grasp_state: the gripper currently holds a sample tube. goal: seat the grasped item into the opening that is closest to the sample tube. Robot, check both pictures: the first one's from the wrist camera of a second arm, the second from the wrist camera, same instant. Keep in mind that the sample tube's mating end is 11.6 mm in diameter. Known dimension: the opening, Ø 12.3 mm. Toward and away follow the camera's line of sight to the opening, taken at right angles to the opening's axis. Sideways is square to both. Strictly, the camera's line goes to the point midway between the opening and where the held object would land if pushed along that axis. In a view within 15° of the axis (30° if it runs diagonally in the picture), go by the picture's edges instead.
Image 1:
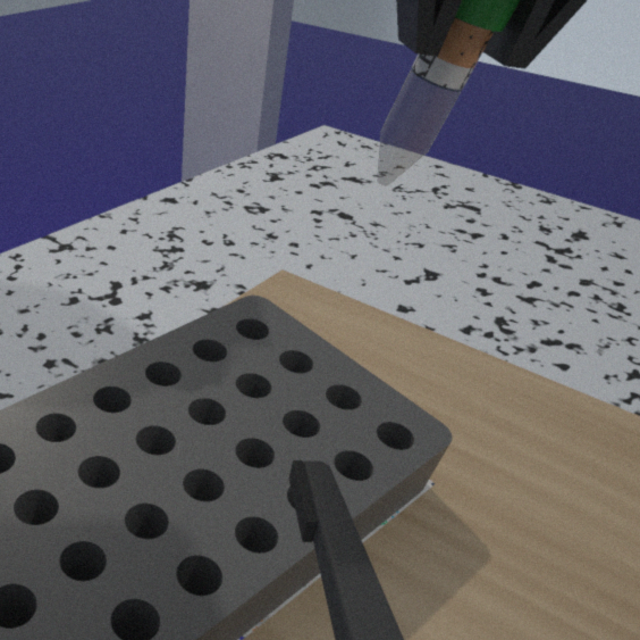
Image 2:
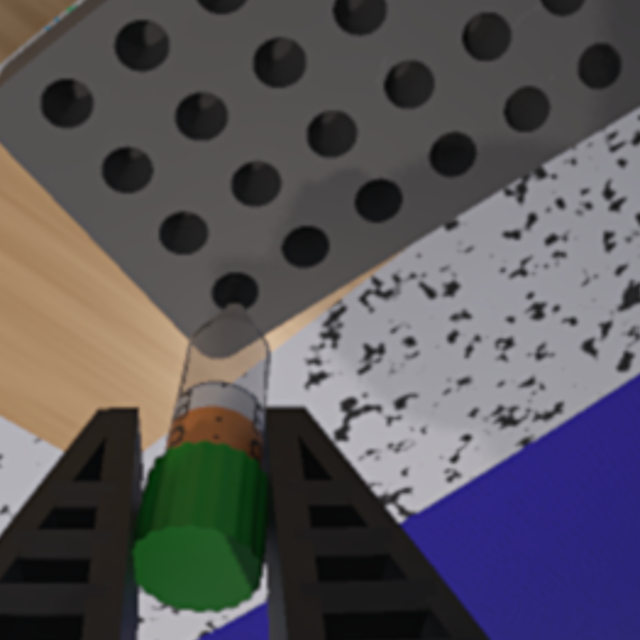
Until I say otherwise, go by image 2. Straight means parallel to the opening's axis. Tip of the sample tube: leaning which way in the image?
Right
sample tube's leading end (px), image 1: [382, 182]
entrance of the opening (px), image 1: [301, 423]
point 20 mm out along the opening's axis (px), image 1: [317, 377]
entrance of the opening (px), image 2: [201, 116]
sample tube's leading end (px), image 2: [235, 312]
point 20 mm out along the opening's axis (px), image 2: [206, 150]
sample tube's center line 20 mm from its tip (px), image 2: [222, 397]
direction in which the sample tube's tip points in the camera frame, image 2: [0.11, -0.67, 0.74]
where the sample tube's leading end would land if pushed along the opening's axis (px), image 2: [205, 117]
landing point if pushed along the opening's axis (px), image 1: [298, 423]
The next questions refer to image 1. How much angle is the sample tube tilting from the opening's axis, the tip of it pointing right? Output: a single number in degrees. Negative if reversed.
-8
